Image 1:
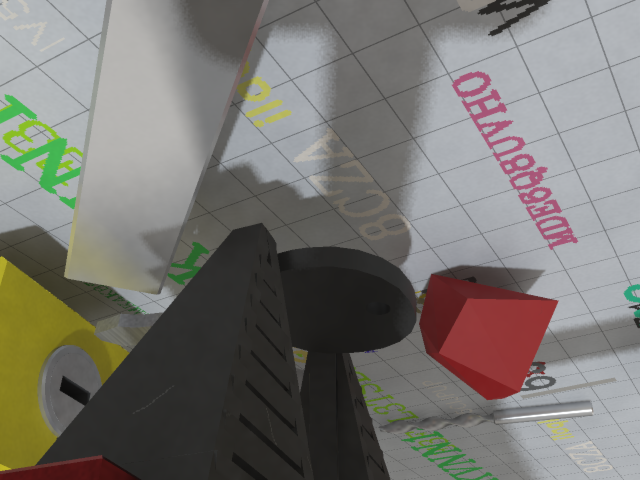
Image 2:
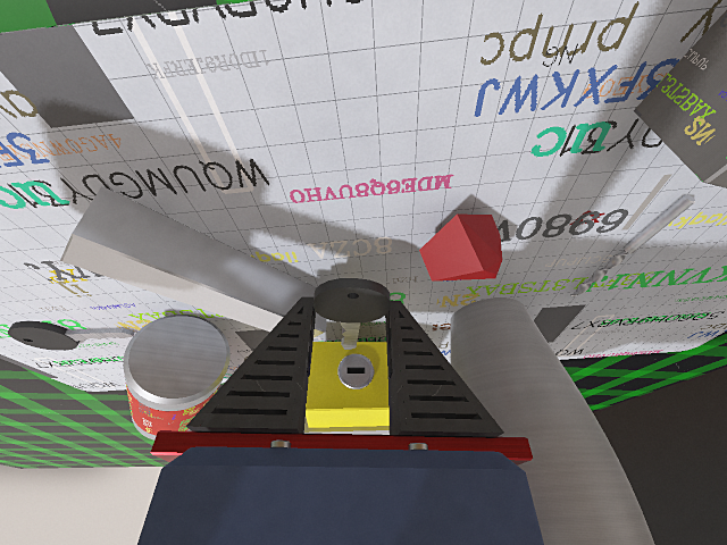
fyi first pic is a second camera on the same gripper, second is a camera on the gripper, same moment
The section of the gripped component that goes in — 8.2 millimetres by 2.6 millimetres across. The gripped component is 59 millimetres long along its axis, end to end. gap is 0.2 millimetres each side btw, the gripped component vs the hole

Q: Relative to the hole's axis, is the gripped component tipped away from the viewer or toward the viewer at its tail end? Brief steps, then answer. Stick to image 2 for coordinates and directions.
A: If it were straight, the gripped component would be seen about 24° from end-on
It's seen about 20° from end-on
Its tail end leans 24 - 20 = 4° toward the viewer, so its tip points away from the viewer
So: toward
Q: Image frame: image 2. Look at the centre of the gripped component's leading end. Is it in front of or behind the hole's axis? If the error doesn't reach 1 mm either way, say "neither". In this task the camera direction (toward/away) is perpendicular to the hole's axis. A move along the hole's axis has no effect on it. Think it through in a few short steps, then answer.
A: Image 2: tip at (347, 346), hole at (356, 370)
Image 1: tip at (99, 331), hole at (75, 391)
Let g be the gap along the axis, d the offset away from image 2's camera, and s the offset to the right in image 2
s ≈ -5.7 mm
In image 2 it looks 9.9 mm out along the axis: 0.35 g + 0.94 d + 0.05 s = 9.9
In image 1 it looks 5.3 mm out along the axis: 0.8 g + 0.35 d + 0.49 s = 5.3
Solving: g = 6.4 mm, d = 8.4 mm
So: behind
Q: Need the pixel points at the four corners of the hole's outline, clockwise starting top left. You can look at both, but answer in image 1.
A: (62, 375), (90, 392), (87, 407), (59, 390)
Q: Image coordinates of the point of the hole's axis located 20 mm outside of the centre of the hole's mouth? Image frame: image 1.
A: (170, 376)
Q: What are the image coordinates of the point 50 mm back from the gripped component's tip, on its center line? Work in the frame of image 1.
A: (357, 301)
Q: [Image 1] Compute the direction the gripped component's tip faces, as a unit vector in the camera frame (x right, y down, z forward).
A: [-0.93, 0.14, 0.34]
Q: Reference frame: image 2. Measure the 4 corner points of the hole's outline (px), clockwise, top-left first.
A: (347, 367), (364, 367), (365, 373), (347, 373)
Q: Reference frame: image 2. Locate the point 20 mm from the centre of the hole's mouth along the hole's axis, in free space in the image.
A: (359, 353)
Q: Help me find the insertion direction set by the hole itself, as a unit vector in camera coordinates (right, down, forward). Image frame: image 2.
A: [-0.08, 0.58, 0.81]
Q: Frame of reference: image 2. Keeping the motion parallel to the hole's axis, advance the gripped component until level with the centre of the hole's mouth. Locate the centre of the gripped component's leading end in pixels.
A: (346, 352)
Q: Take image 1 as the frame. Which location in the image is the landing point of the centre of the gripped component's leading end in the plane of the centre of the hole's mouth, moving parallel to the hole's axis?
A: (70, 336)
